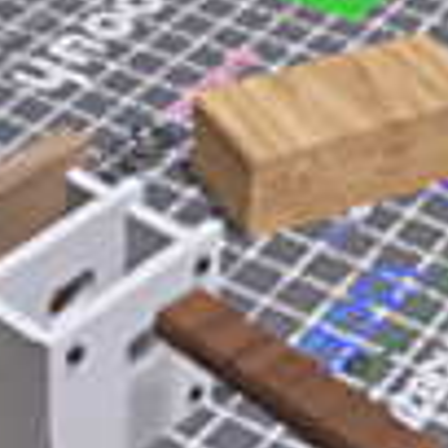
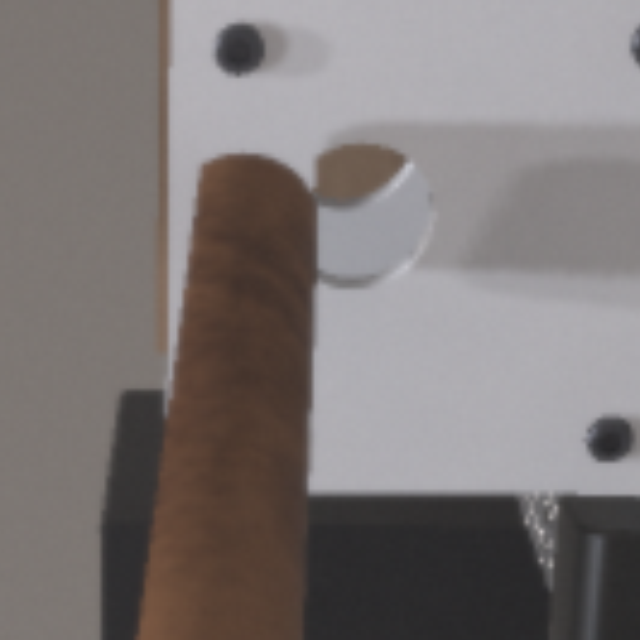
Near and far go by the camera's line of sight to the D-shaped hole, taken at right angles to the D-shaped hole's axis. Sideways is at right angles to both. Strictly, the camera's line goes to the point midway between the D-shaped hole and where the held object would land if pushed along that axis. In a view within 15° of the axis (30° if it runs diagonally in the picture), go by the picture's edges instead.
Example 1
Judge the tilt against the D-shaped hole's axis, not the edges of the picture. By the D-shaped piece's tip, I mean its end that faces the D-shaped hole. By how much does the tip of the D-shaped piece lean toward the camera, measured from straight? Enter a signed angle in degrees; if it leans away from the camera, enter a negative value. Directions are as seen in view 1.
-6°
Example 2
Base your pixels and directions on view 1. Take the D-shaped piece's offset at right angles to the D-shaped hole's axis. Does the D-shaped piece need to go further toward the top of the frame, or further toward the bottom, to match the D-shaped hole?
Further toward the bottom
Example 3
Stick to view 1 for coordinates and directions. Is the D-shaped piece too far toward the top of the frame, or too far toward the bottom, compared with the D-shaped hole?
Too far toward the top
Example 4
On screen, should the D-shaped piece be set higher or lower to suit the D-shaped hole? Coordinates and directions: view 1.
lower
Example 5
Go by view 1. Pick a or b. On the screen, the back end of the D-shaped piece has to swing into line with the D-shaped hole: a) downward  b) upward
b
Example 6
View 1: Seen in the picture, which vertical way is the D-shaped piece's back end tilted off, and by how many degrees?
Down, 3°
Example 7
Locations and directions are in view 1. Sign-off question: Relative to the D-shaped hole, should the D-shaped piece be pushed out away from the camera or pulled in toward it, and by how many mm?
Out away from the camera, 6 mm
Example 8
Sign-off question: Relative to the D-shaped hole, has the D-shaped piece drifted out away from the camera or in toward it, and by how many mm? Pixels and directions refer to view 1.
In toward the camera, 6 mm
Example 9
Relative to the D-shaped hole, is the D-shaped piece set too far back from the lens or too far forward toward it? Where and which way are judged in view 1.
Too far forward toward the lens, 6 mm.
